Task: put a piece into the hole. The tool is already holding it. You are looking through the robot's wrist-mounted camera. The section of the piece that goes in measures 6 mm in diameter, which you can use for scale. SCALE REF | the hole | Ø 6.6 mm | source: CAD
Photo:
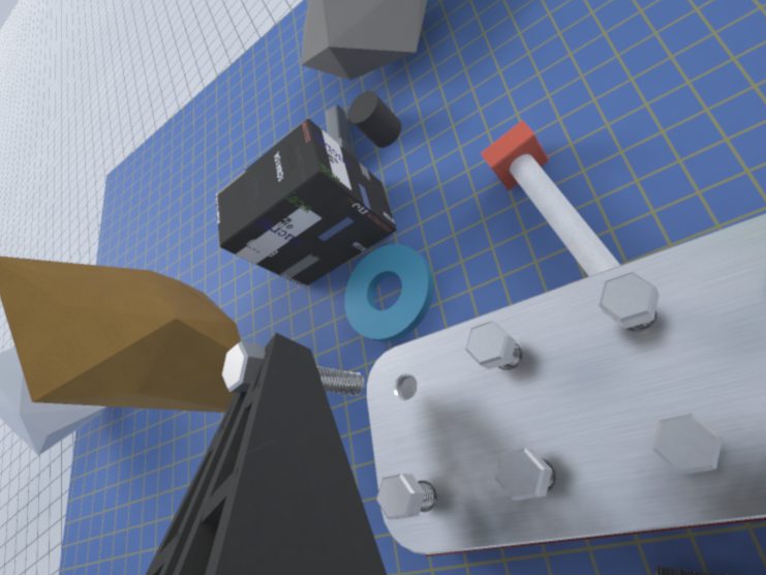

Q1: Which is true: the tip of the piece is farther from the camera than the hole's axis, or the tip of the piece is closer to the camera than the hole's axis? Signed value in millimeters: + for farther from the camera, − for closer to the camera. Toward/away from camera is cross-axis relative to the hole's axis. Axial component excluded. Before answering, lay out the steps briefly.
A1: Tip at [357, 384], hole at [405, 386]
Gap along the axis ≈ 18.9 mm
Pushed straight in, it lands at [396, 395]
Its miss has a component of 5.9 px farther from the camera
Scale that way ≈ 3.01 px/mm
Offset = 5.9 / 3.01 = 2.0 mm
=> 2.0
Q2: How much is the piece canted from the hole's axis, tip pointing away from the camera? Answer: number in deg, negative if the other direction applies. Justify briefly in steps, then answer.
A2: Tip at [357, 384]
30 mm back along its center line: [251, 368]
If it were straight, that would be at [272, 360]
The difference has a component of 19.9 px farther from the camera
At about 3.16 px/mm, that's 19.9 / 3.16 = 6.3 mm
Its tail end leans asin(6.3 / 30) = 12° that way, so its tip points closer to the camera
=> -12
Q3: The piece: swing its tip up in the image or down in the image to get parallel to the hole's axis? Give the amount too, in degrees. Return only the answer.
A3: 6° down
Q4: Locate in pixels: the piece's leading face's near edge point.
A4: [364, 387]
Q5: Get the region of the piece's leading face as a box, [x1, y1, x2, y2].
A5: [350, 373, 364, 396]
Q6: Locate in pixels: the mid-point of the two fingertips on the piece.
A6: [277, 360]
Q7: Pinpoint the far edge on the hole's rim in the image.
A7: [395, 384]
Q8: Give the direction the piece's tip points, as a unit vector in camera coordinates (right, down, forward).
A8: [0.75, 0.22, 0.62]
